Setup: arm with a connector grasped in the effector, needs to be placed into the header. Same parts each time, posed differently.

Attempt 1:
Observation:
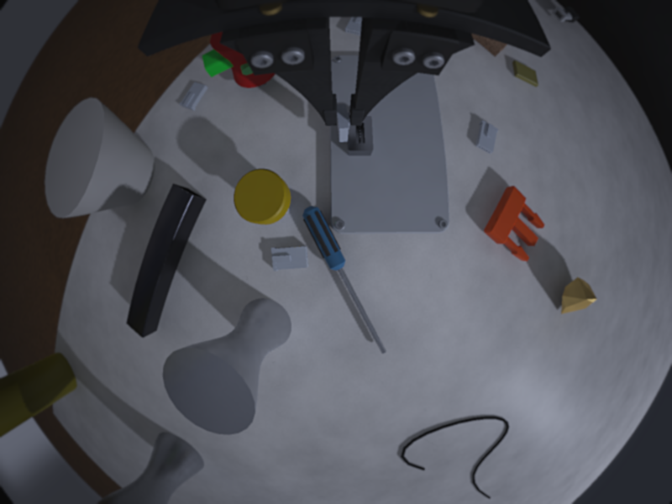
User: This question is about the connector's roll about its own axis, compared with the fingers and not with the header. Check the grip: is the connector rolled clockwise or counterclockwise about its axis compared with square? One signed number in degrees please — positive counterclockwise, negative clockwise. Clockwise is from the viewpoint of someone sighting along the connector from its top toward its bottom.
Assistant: 6
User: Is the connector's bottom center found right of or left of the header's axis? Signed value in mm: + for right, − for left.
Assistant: -10.6
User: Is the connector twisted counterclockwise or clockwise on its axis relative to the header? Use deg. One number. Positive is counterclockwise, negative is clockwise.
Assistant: 6
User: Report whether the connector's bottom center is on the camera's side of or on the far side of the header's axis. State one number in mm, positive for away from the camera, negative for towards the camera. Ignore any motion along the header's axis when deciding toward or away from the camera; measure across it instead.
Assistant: -1.2
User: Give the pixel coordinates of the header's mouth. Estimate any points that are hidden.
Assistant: [360, 132]
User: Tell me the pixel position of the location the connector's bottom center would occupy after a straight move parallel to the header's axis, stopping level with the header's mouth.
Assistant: [342, 132]

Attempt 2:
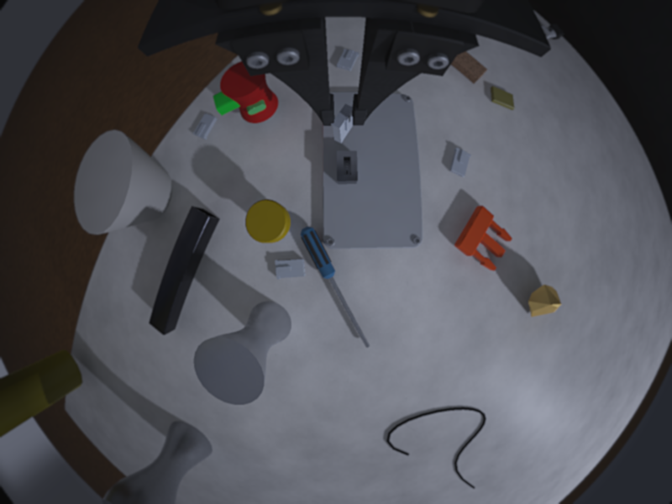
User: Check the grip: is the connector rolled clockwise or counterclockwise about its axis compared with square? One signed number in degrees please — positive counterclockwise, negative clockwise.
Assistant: -31
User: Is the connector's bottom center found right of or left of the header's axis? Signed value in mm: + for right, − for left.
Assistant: -3.8
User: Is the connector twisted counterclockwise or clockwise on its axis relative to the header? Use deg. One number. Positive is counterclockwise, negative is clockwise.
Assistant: -31
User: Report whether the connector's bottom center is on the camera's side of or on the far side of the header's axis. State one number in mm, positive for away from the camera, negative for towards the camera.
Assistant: 9.2
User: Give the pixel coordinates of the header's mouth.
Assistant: [347, 165]
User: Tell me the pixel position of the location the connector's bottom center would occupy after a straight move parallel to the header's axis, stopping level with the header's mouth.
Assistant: [342, 153]

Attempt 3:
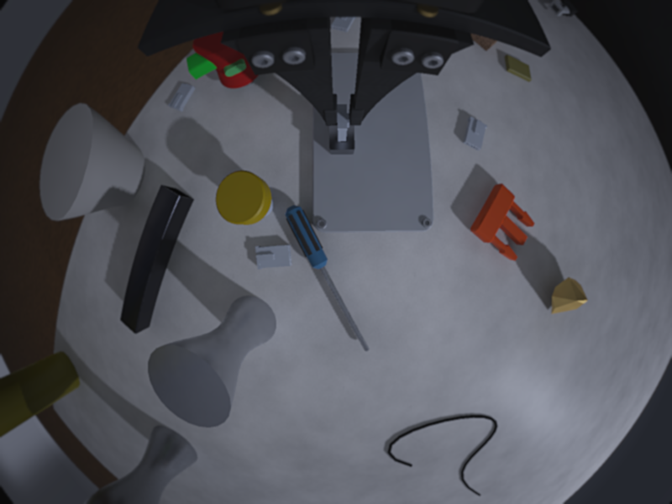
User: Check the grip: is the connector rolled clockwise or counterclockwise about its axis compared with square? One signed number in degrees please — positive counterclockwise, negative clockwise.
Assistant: 0
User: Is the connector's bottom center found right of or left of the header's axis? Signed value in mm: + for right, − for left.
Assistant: 0.0
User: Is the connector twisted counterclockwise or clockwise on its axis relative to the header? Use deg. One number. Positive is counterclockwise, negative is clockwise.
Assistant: 0
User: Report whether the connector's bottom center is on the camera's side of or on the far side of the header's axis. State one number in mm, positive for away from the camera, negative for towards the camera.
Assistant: 0.0
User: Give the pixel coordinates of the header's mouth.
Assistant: [341, 131]
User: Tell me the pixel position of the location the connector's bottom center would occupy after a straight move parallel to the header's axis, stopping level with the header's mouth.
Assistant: [341, 131]

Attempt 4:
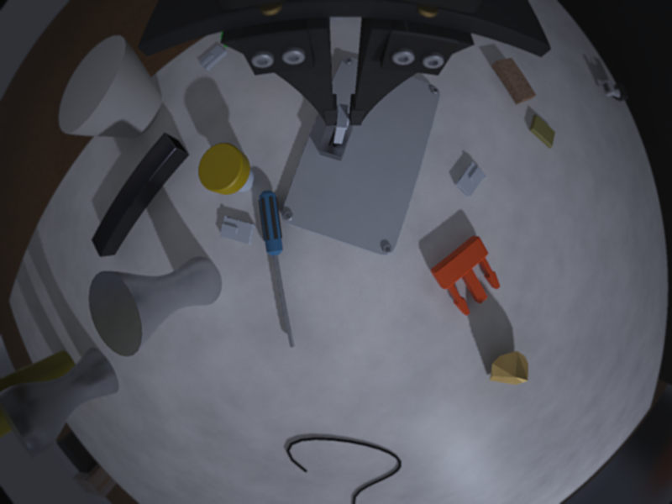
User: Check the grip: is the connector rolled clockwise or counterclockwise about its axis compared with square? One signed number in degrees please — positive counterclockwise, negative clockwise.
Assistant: -4
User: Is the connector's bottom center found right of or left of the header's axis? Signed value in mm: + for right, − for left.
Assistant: 1.6
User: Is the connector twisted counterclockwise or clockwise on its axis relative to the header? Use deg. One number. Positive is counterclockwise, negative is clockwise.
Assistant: 15
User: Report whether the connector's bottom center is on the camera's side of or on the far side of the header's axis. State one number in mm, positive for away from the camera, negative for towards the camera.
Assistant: 0.1
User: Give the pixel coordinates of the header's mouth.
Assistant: [335, 136]
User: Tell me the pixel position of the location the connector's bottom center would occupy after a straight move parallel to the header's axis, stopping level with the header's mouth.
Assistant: [338, 136]

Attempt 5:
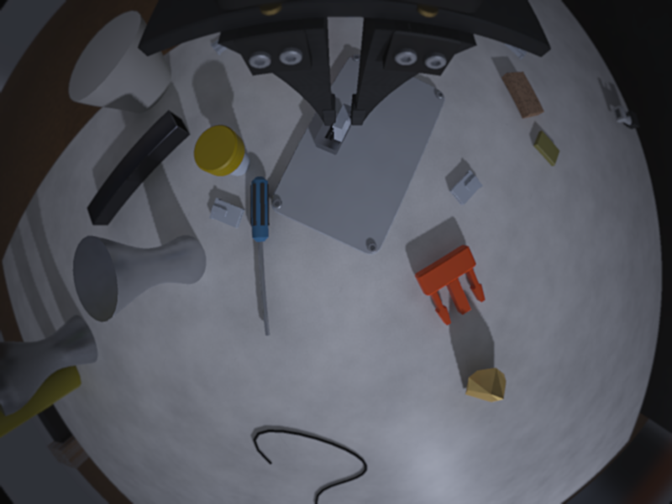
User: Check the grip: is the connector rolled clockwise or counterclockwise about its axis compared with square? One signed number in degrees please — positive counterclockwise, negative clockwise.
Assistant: -24
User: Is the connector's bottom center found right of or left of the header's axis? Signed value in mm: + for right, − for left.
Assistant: 5.5
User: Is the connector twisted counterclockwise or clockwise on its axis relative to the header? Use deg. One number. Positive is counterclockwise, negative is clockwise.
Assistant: 2
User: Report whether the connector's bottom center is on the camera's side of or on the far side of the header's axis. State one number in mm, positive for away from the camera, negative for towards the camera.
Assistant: -2.3
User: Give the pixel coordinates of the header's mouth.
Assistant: [333, 129]
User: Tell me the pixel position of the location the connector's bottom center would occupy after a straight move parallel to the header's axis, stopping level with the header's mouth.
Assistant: [342, 133]

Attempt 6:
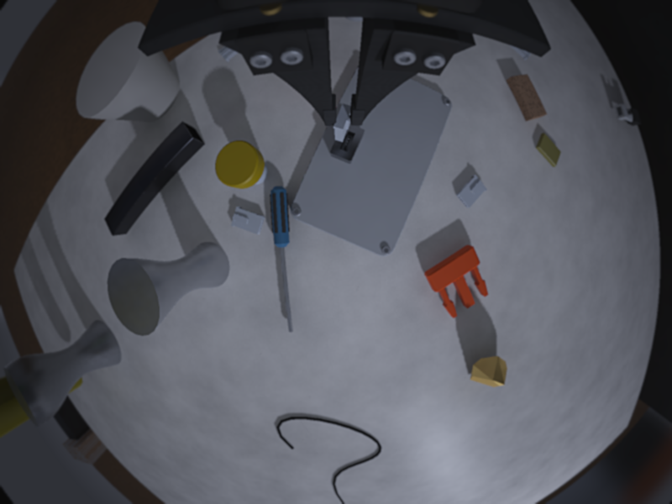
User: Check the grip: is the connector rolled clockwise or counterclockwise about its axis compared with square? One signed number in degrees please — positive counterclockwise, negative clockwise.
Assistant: -19
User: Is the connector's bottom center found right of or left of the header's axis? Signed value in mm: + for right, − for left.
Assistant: -3.3
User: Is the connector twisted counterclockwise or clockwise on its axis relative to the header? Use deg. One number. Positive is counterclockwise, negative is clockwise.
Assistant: 5
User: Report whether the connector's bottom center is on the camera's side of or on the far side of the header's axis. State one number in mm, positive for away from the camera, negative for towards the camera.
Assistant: 2.4
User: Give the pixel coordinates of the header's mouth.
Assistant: [347, 141]
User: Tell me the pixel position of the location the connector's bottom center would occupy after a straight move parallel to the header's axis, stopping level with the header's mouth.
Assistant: [342, 137]

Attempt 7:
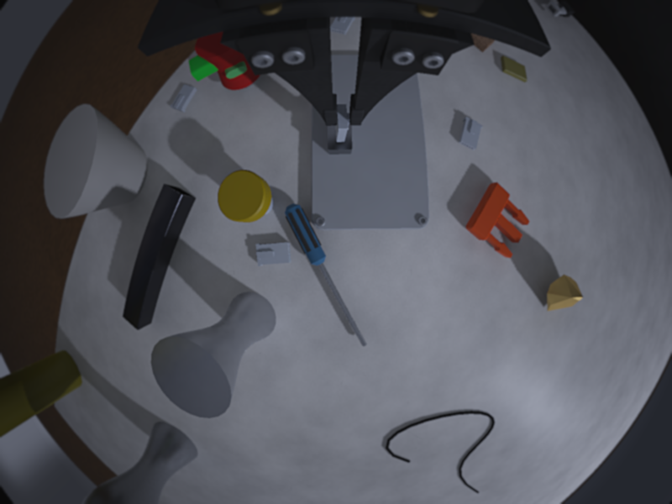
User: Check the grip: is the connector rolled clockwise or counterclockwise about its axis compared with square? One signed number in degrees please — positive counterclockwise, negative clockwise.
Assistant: 3
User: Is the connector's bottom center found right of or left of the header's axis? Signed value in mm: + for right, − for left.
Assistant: 0.0
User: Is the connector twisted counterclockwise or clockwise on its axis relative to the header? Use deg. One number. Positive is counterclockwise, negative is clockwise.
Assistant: 3
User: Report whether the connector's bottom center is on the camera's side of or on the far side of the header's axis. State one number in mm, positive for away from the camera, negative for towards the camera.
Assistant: -1.9
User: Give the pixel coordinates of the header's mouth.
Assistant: [339, 132]
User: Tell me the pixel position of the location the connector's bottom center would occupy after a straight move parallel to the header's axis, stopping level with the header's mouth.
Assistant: [339, 134]

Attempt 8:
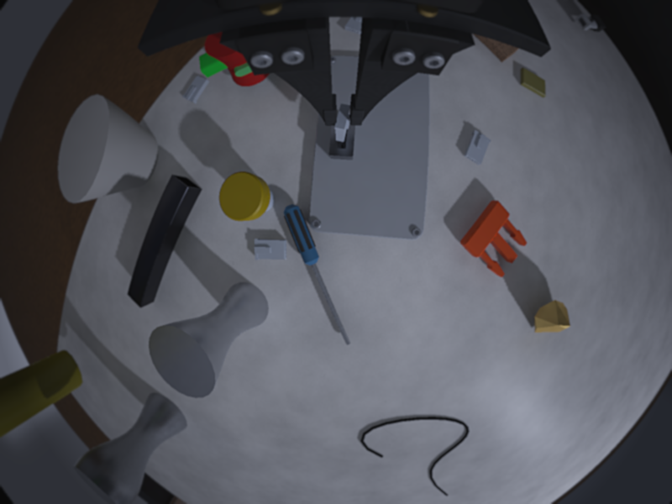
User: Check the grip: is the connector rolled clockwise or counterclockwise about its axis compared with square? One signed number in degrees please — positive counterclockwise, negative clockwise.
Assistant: -13
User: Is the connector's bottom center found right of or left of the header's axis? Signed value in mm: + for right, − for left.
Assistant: 0.4
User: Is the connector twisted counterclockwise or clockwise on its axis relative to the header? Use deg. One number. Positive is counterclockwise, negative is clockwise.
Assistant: -8
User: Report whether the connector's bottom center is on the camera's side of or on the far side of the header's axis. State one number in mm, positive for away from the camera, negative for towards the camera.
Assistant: 2.2
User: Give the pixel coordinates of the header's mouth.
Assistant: [342, 138]
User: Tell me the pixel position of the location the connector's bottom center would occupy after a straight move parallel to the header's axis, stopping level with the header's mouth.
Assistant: [342, 134]
